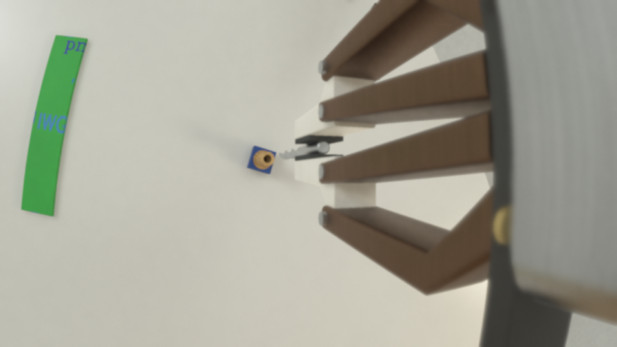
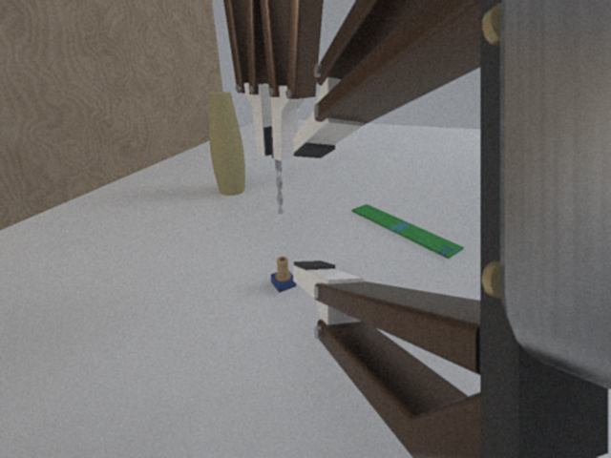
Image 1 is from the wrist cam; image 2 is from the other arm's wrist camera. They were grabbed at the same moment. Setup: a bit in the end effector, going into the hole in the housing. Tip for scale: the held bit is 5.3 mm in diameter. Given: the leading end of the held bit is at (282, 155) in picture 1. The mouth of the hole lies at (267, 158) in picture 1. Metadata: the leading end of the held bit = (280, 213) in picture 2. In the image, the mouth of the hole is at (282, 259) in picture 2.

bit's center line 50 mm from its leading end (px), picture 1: (310, 150)
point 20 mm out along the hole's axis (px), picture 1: (273, 157)
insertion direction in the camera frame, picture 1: [-0.31, 0.00, 0.95]
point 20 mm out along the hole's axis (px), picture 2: (281, 239)
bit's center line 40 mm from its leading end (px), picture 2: (278, 164)
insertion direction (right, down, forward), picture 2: [0.00, 0.87, 0.50]
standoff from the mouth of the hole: 44.9 mm
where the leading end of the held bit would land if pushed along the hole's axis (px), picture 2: (282, 259)
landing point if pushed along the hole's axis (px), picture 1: (267, 158)
